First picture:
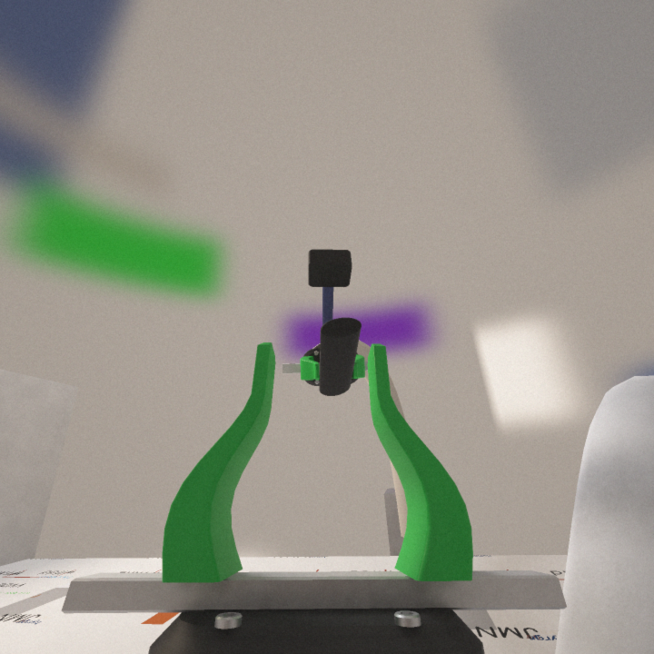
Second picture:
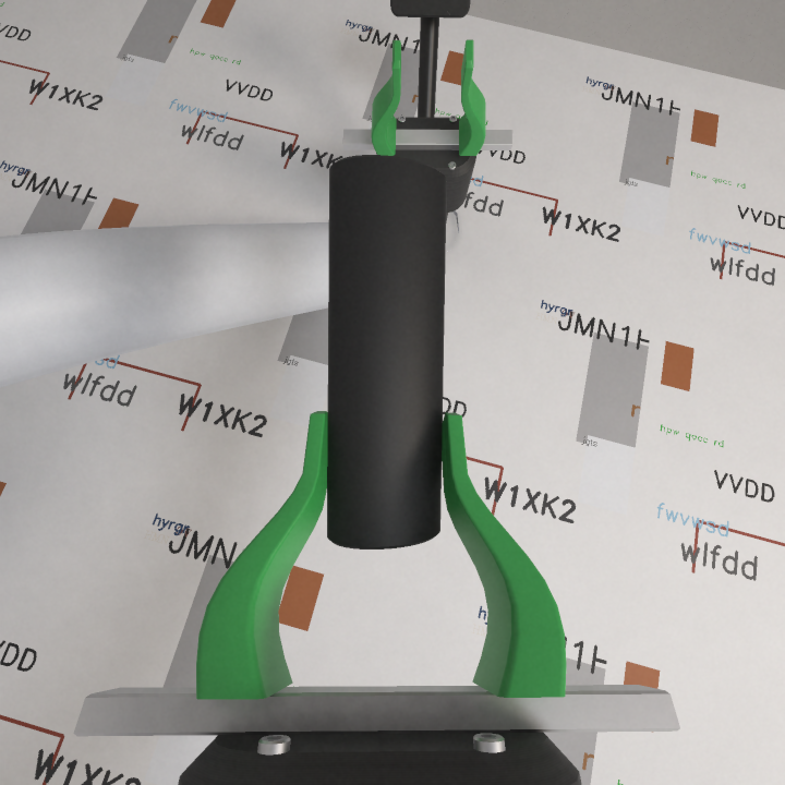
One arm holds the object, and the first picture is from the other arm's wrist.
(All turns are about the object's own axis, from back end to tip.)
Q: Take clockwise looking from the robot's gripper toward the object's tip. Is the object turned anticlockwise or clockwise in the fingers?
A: clockwise
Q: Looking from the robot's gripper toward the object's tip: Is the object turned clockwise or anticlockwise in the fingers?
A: clockwise
